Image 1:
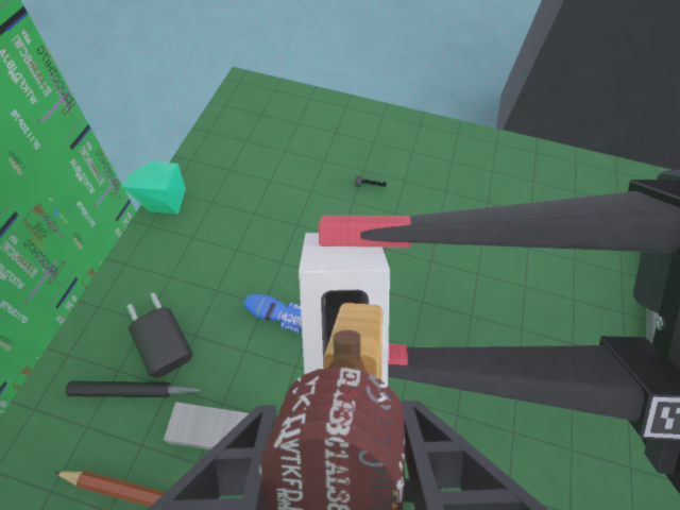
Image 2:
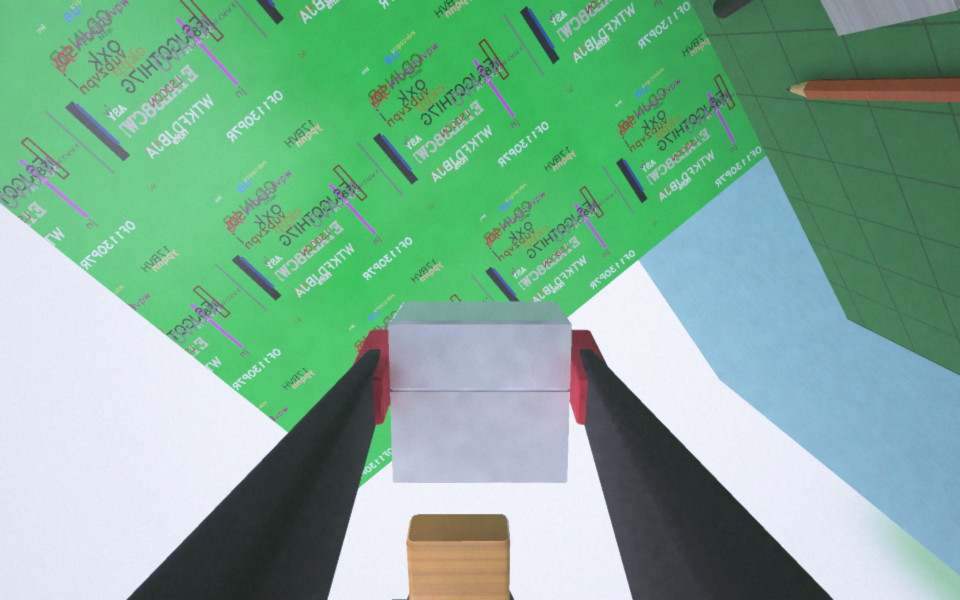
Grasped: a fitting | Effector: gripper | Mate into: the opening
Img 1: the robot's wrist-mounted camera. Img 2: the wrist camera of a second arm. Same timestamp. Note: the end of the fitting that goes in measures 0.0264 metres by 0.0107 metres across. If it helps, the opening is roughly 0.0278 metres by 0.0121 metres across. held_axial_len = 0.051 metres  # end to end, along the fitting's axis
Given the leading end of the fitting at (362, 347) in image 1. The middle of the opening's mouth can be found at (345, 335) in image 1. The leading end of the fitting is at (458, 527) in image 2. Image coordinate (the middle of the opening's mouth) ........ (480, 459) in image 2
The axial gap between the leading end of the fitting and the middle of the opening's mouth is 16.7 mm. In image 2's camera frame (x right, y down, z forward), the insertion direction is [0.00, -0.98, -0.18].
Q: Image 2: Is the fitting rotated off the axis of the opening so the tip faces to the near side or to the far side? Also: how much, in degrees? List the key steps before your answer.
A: Tip at (458, 527)
20 mm back along its center line: (459, 587)
If it were straight, that would be at (459, 596)
The difference has a component of 8.2 px to the far side
At about 2.44 px/mm, that's 8.2 / 2.44 = 3.4 mm
Its back end leans asin(3.4 / 20) = 10° that way, so its tip points to the near side
Answer: 10° to the near side
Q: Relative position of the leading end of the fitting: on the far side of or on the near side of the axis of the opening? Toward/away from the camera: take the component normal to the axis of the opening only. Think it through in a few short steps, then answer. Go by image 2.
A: Image 2: tip at (458, 527), opening at (480, 459)
Image 1: tip at (362, 347), opening at (345, 335)
Let g be the gap along the axis, d the offset away from image 2's camera, and s the offset to the right in image 2
s ≈ -5.6 mm
In image 2 it looks 16.8 mm out along the axis: 0.91 g - 0.42 d - 0.01 s = 16.8
In image 1 it looks 4.1 mm across the axis (right is positive): -1.0 d - 0.06 s = 4.1
Solving: g = 16.7 mm, d = -3.8 mm
Answer: Near side
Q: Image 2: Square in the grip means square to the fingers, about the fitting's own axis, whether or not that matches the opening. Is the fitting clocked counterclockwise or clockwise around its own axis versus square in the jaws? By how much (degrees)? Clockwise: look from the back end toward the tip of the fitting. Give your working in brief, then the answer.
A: Across its tip, its midline runs from (409, 527) to (507, 526)
Square in the fingers, that would run from (409, 527) to (507, 526)
So it's rolled about 0°
Answer: 0°
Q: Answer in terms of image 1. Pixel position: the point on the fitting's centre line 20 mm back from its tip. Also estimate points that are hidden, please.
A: (353, 394)
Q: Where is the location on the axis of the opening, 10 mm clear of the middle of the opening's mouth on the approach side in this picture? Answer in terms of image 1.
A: (346, 352)
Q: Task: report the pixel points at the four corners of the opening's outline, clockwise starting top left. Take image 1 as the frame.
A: (323, 293), (365, 292), (365, 374), (326, 375)
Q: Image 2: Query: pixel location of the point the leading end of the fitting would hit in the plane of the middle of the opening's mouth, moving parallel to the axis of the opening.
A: (458, 466)
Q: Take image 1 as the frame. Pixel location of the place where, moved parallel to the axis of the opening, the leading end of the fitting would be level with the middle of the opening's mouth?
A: (358, 318)
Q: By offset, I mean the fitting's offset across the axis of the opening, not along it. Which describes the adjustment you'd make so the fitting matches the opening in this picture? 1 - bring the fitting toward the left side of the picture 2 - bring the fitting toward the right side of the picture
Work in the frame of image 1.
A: 1
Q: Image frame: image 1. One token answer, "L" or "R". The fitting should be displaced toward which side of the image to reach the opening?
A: L
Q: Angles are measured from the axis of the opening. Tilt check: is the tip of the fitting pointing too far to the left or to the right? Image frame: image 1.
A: right
